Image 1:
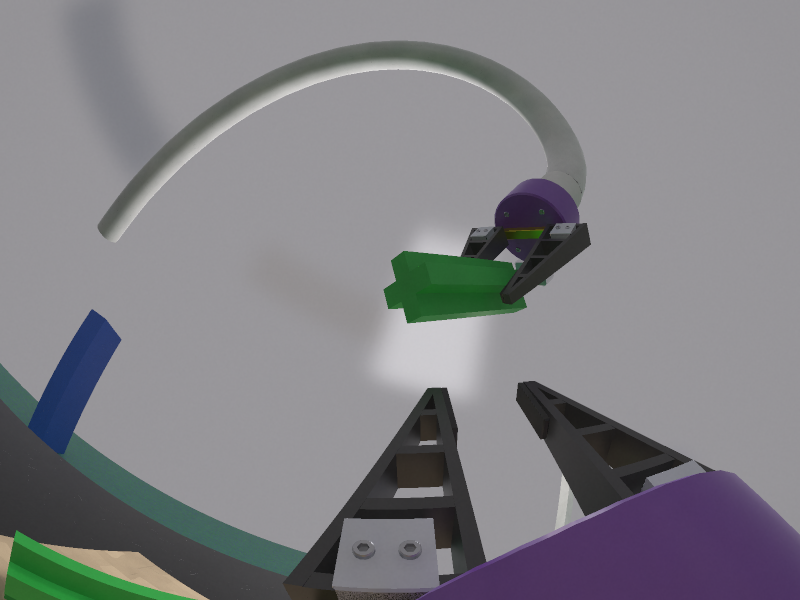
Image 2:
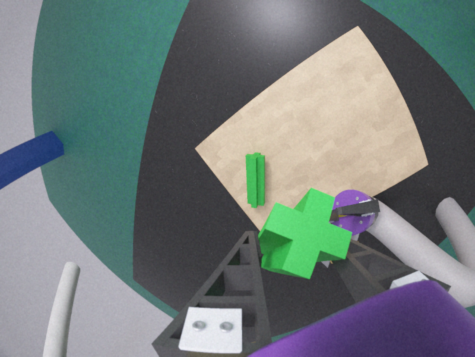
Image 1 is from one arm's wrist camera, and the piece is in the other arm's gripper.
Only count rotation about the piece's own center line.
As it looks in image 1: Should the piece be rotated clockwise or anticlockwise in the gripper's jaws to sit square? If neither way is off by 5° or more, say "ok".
clockwise
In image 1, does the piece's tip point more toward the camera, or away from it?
toward
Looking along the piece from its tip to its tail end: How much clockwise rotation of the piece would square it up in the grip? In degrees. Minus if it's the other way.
26
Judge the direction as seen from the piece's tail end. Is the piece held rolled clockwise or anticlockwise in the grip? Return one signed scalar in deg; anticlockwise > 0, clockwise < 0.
-26
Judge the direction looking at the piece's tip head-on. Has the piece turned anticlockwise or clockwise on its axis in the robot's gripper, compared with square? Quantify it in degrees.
26° anticlockwise
